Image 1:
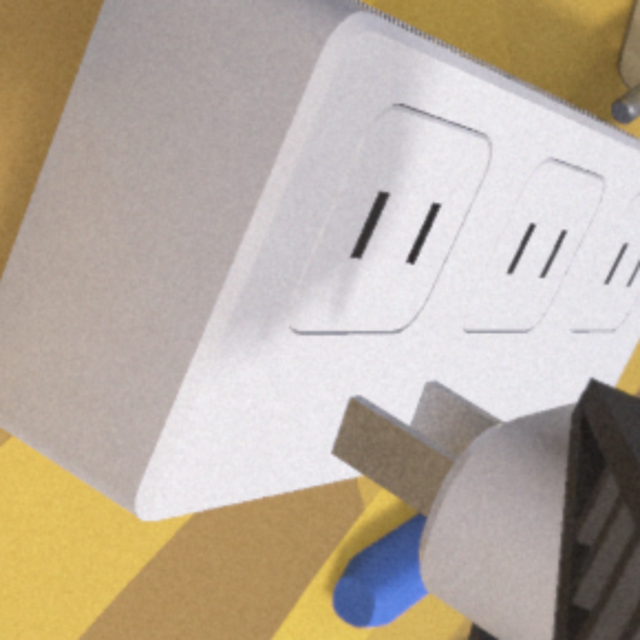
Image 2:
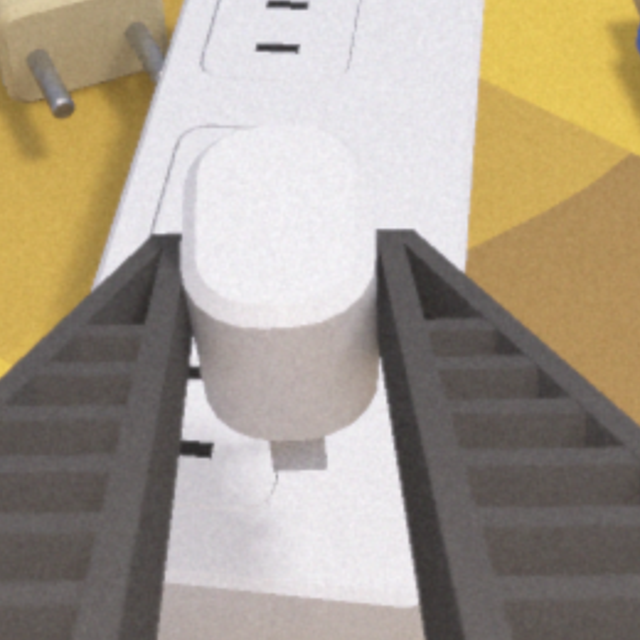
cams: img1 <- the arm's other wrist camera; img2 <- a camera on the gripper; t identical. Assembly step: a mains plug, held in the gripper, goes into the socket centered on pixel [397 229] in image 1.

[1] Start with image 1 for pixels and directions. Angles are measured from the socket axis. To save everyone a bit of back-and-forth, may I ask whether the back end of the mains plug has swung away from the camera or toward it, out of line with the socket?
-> Toward
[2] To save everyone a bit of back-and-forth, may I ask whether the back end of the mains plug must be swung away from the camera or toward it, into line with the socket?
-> Away
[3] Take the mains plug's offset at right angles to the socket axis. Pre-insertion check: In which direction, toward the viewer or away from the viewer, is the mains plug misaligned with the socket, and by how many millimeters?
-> Toward the viewer, 5.9 mm
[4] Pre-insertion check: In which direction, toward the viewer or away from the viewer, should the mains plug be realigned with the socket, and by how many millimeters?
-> Away from the viewer, 5.9 mm
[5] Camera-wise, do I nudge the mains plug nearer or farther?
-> farther
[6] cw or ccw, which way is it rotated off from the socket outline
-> ccw
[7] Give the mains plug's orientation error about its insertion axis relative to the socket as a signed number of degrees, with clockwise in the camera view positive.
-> -8.6°
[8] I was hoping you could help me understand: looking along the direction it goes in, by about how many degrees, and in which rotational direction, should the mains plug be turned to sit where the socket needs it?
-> 8.6° clockwise
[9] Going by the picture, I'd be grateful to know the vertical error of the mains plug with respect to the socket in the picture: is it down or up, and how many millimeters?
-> Down, 17.1 mm
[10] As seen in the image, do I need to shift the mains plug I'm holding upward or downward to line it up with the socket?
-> upward
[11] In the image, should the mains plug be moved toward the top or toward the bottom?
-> Top
